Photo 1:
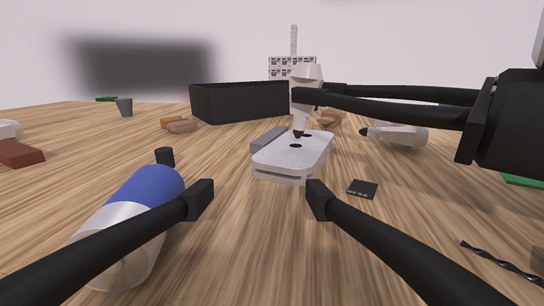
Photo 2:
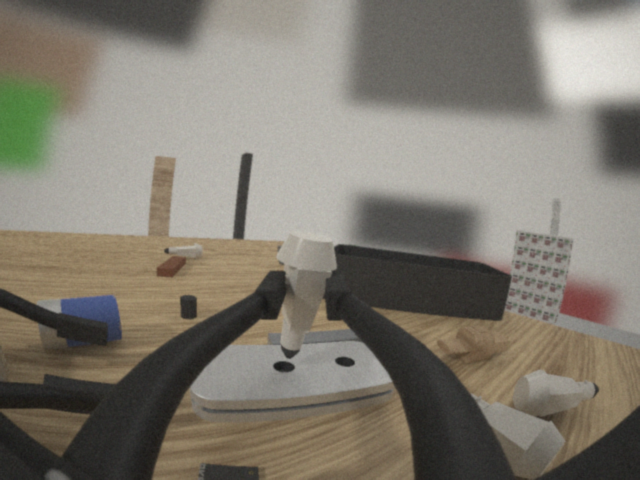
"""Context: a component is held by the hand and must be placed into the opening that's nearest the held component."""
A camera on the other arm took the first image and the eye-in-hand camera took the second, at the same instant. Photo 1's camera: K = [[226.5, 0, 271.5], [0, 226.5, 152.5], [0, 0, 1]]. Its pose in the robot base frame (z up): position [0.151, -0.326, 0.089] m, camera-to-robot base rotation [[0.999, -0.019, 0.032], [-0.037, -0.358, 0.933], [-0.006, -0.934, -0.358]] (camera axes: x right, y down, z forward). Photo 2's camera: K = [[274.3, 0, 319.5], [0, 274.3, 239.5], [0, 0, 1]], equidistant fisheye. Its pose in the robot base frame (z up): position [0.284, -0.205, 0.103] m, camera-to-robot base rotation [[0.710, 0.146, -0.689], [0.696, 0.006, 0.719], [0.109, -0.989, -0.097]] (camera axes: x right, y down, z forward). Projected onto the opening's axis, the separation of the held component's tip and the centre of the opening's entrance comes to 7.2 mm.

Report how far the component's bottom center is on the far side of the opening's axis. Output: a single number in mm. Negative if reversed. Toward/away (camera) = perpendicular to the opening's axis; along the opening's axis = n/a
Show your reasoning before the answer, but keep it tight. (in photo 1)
Photo 1: bottom at (297, 138), opening at (295, 145)
Photo 2: bottom at (288, 356), opening at (283, 366)
Let g be the gap along the axis, d the offset away from photo 1's camera, and s the offset to the right in photo 1
s ≈ 1.4 mm
In photo 1 it looks 7.4 mm out along the axis: 0.95 g + 0.33 d = 7.4
In photo 2 it looks 2.4 mm across the axis (right is positive): 0.84 d + 0.54 s = 2.4
Solving: g = 7.1 mm, d = 2.0 mm
Answer: 2.0
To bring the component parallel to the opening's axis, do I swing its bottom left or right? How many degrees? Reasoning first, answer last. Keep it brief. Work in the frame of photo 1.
Bottom at (297, 138)
50 mm back along its center line: (305, 85)
If it were straight, that would be at (299, 85)
The difference has a component of 6.4 px right
At about 1.11 px/mm, that's 6.4 / 1.11 = 5.8 mm
Its top leans asin(5.8 / 50) = 7° that way, so its bottom points left
Answer: 7° right
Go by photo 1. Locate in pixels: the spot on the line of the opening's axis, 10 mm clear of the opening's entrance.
(296, 135)
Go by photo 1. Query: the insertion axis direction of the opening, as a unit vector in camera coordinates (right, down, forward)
[0.01, 0.93, 0.36]
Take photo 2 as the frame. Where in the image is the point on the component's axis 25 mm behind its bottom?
(295, 318)
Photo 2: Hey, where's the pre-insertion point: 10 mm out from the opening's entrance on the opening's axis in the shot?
(285, 351)
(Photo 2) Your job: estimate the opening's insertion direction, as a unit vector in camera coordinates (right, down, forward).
[-0.11, 0.99, 0.10]
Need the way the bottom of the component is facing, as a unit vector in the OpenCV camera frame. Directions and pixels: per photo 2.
[-0.19, 0.97, 0.18]
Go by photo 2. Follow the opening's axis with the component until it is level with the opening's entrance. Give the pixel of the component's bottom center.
(288, 367)
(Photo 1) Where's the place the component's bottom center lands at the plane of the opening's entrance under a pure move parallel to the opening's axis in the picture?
(297, 144)
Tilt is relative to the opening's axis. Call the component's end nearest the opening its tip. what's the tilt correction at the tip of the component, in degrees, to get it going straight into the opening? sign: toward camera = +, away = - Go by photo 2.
+5°
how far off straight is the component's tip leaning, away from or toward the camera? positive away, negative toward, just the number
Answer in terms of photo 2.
+5°
